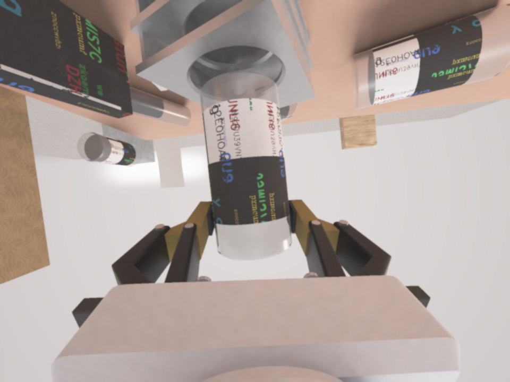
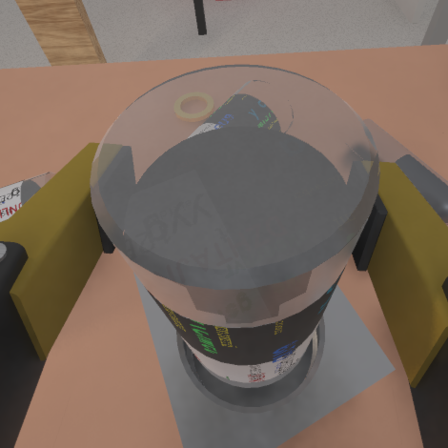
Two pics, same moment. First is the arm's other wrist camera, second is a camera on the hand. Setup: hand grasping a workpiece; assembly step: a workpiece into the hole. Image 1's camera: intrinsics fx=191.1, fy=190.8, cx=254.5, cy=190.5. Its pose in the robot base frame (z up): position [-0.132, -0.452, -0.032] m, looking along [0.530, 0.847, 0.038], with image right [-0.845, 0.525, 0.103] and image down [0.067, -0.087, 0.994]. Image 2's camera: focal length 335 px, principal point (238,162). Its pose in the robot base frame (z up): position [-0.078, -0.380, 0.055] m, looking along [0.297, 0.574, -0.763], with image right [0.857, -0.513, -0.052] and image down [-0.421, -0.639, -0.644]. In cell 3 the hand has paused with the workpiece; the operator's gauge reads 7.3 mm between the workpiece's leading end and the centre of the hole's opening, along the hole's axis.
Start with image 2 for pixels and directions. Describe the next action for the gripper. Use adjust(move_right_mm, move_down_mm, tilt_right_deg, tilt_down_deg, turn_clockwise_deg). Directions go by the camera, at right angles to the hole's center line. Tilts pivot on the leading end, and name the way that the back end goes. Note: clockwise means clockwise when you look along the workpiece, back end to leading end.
adjust(0.2, 0.6, 0, 0, 0)
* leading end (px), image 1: (238,92)
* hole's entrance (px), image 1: (237,80)
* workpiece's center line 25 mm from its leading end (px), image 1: (242,129)
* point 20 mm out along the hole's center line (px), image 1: (240,110)
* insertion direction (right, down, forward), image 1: [-0.10, -0.99, -0.04]
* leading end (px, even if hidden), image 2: (248,315)
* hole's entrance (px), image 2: (249,321)
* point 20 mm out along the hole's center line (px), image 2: (248,307)
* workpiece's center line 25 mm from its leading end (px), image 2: (246,294)
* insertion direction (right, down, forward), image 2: [0.05, 0.64, 0.76]
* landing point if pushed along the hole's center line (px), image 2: (249,319)
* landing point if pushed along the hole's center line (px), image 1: (237,81)
